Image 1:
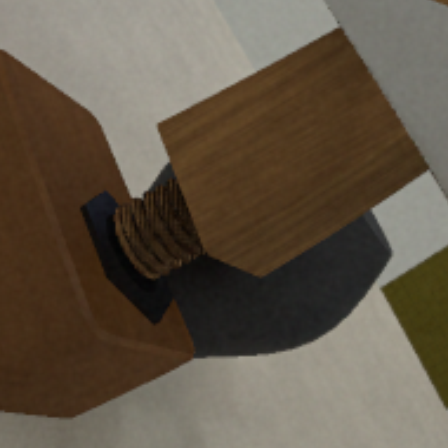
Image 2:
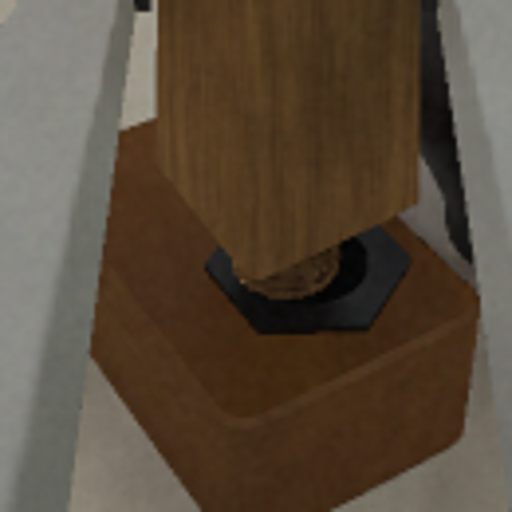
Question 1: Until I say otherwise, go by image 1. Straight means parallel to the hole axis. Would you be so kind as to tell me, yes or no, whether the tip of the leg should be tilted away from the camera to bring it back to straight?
No

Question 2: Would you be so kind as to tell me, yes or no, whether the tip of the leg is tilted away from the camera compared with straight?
Yes

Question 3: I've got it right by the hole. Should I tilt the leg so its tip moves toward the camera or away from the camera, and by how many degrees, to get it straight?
Tip toward the camera, 3°

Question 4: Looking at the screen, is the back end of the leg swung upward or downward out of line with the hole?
downward

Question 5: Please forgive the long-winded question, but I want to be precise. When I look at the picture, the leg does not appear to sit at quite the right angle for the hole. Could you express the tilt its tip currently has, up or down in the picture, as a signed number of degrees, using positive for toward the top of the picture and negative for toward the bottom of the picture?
+2°

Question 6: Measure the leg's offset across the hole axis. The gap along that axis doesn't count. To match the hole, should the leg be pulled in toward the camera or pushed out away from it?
Pushed out

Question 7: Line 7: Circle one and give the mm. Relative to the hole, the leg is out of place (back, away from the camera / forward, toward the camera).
Forward, toward the camera, 4.2 mm

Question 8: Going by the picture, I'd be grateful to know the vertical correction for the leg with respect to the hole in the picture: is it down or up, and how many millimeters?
Down, 1.3 mm
